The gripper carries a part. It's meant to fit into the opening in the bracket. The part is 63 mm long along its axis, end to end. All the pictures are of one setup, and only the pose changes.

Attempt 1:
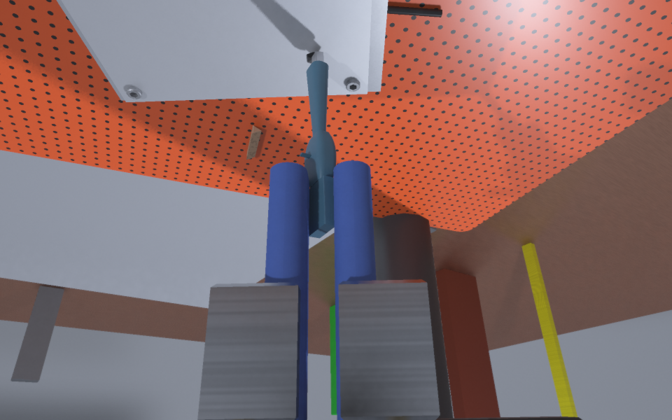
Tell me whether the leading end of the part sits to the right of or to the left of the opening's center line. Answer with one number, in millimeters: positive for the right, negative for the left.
1.9
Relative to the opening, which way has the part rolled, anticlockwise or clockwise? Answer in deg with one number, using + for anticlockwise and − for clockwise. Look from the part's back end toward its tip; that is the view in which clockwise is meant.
-30.4
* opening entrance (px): (311,58)
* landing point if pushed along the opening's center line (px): (316,52)

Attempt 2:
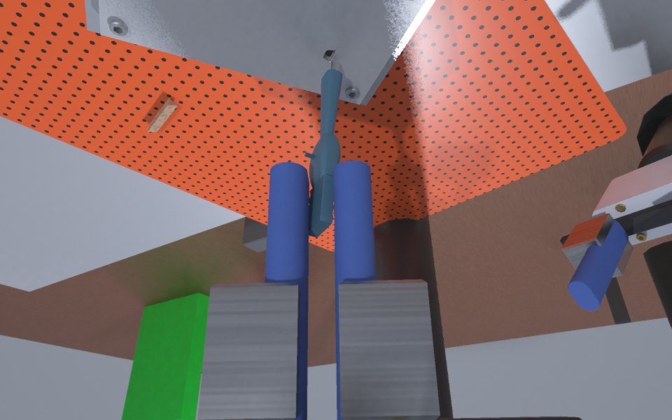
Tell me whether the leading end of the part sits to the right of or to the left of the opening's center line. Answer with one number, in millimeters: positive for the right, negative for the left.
1.4
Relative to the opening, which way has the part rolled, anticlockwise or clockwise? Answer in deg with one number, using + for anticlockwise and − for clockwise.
-4.4
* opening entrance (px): (328,55)
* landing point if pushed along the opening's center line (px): (332,61)

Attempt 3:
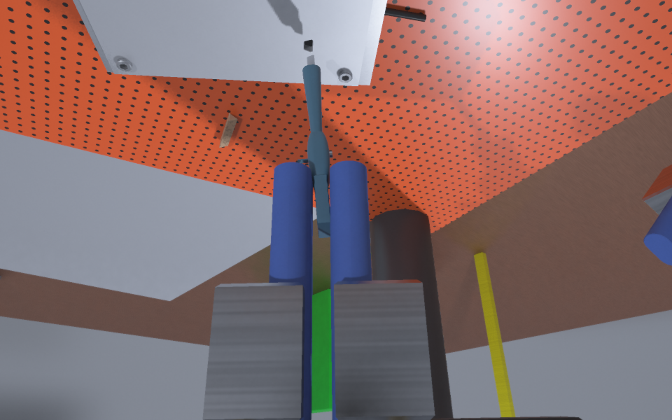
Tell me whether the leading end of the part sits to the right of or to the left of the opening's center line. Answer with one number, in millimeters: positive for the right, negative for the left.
0.9
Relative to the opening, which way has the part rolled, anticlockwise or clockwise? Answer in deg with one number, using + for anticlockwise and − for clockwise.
4.9
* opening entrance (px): (308,45)
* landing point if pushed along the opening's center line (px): (311,44)

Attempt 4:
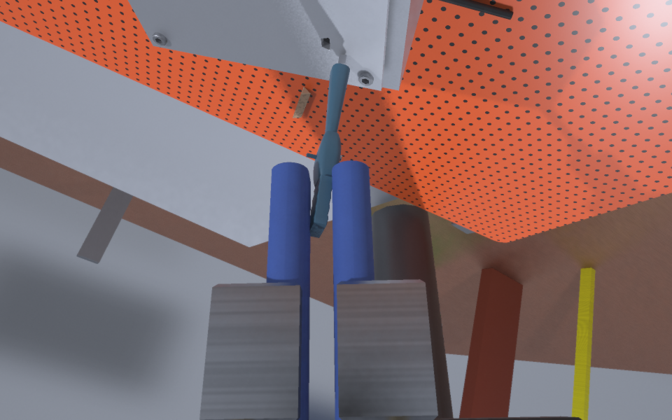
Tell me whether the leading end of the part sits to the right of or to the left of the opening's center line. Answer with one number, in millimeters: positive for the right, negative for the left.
6.8
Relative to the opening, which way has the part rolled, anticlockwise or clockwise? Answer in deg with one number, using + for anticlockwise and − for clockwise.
-15.5
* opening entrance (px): (325,43)
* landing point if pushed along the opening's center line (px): (342,56)

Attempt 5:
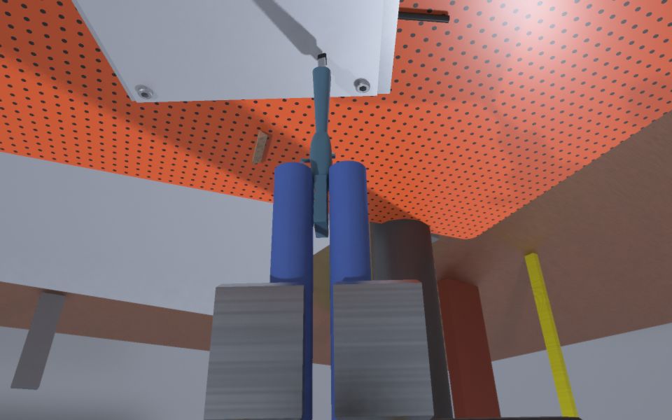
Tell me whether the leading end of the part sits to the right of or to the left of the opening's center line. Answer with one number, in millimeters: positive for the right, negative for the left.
0.0
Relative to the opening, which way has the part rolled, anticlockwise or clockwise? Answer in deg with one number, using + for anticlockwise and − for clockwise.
0.0
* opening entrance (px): (321,59)
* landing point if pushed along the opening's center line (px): (321,59)

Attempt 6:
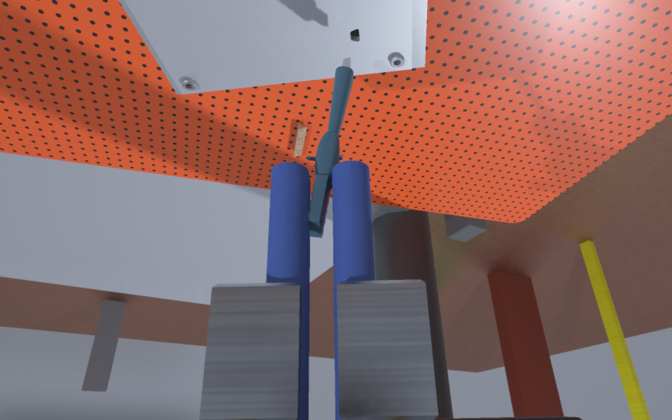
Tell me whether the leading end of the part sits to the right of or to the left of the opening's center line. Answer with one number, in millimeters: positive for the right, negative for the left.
-3.0
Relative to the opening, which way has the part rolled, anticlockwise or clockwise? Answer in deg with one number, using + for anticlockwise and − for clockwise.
-5.6
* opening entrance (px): (354,35)
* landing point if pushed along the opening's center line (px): (346,40)

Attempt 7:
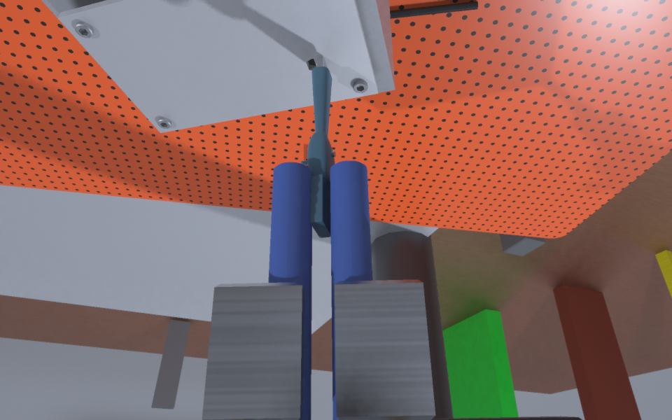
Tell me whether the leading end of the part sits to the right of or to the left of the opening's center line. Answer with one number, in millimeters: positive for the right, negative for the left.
3.4
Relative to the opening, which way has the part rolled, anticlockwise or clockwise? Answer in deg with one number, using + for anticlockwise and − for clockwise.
-1.2
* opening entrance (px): (311,65)
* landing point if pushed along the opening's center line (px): (322,62)
